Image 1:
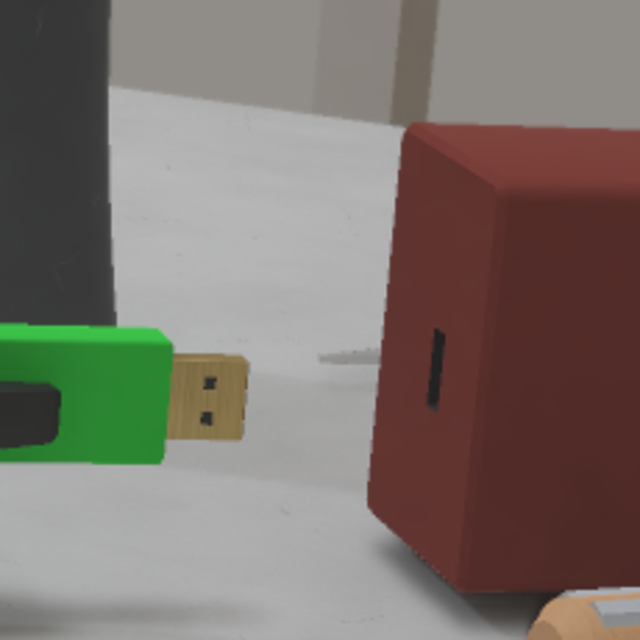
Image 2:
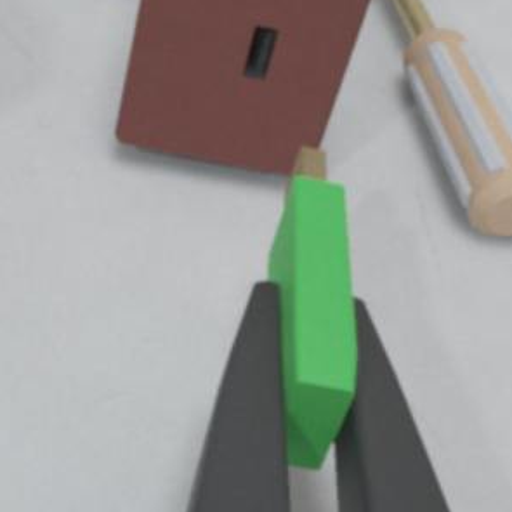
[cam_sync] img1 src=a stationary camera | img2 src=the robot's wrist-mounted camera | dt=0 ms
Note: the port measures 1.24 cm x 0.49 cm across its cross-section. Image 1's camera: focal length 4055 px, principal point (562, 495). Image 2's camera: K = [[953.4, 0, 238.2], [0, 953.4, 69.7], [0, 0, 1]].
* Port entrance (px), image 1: (436, 370)
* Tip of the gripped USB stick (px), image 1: (242, 397)
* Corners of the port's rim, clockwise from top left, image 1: (434, 326), (445, 334), (437, 414), (426, 405)
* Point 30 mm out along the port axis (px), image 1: (246, 369)
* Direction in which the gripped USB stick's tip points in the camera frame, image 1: [0.94, 0.01, 0.35]
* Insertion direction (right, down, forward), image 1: [0.92, -0.01, 0.38]
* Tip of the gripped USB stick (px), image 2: (304, 174)
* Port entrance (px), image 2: (260, 53)
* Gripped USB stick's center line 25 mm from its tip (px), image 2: (306, 278)
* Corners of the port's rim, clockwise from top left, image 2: (255, 25), (279, 29), (264, 80), (241, 76)
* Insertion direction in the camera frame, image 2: [0.01, -0.55, 0.84]
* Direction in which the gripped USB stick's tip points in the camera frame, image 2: [0.05, -0.54, 0.84]
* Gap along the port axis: 33.1 mm
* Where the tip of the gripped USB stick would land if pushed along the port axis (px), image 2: (297, 69)
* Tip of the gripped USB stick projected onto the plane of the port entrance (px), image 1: (453, 398)
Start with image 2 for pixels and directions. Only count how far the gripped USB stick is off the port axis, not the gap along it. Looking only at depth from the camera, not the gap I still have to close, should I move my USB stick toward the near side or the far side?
Toward the near side.
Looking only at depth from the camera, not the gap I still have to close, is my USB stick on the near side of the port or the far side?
It's on the far side.
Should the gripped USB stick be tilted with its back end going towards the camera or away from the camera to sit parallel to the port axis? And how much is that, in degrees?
1 degree away
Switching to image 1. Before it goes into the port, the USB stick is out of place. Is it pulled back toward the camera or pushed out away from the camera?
Pulled back
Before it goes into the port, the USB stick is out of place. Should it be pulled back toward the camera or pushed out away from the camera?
Pushed out
